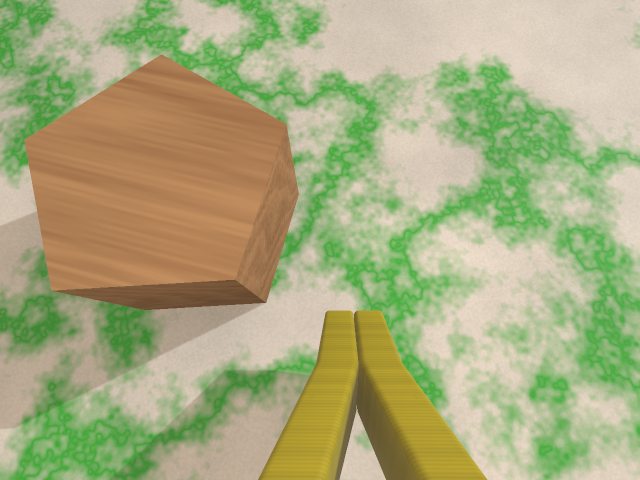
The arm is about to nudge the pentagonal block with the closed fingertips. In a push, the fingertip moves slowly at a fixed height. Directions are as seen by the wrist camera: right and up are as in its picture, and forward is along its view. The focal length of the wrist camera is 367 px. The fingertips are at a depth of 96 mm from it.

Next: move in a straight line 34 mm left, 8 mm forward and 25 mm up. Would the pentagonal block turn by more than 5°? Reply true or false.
false

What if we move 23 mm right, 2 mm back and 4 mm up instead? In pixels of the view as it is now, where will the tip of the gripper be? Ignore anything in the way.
(444, 322)

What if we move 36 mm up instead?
(352, 200)

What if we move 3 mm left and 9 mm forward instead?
(338, 327)

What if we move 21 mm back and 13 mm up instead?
(361, 297)
